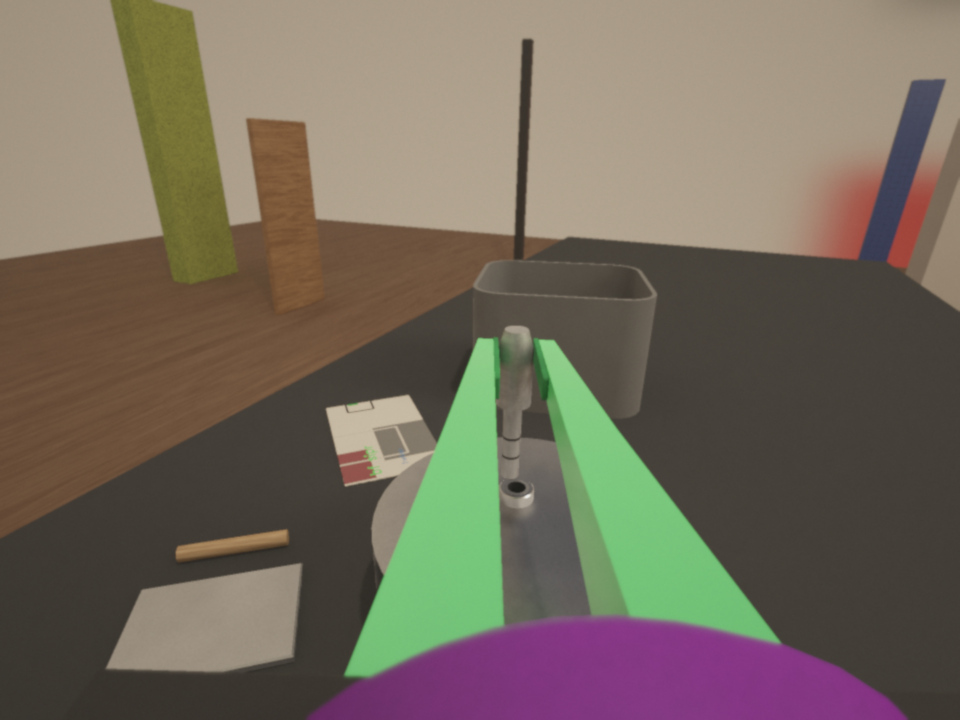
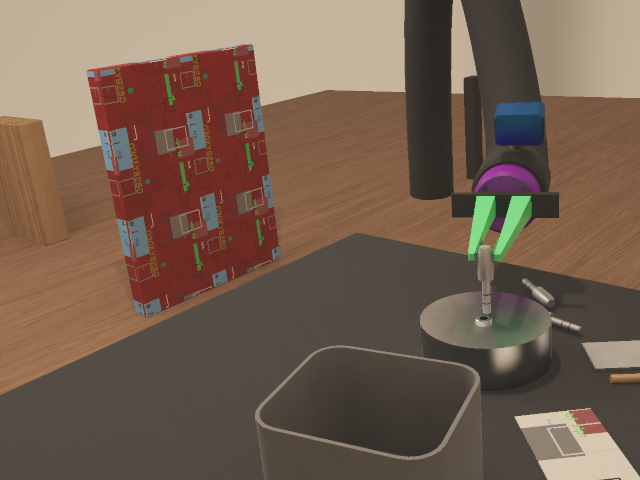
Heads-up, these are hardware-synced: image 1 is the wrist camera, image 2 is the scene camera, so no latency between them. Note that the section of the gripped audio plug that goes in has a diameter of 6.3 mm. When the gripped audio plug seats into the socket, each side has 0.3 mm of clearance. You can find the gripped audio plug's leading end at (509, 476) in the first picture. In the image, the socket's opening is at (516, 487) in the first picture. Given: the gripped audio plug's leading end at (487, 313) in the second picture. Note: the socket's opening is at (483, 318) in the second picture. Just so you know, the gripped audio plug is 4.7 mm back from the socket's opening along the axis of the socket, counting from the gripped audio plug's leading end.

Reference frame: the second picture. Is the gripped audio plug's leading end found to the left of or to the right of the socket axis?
Right
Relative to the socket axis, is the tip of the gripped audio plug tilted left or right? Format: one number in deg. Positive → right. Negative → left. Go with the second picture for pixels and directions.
1
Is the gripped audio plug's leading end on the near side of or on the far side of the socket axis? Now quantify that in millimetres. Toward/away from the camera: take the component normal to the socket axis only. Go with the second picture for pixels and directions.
0.6 mm to the near side
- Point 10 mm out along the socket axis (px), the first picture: (517, 464)
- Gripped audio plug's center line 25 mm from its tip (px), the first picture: (512, 415)
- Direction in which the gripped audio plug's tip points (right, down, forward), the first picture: [-0.02, 0.93, 0.37]
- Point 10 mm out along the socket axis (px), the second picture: (483, 306)
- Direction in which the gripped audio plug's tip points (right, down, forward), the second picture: [0.11, 0.93, 0.34]
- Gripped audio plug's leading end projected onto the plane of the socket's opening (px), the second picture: (487, 318)
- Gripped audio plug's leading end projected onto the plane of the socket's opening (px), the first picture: (509, 486)
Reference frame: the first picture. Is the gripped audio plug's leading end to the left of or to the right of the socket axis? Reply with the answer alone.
Left
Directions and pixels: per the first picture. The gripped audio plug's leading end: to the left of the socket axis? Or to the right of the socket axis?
Left
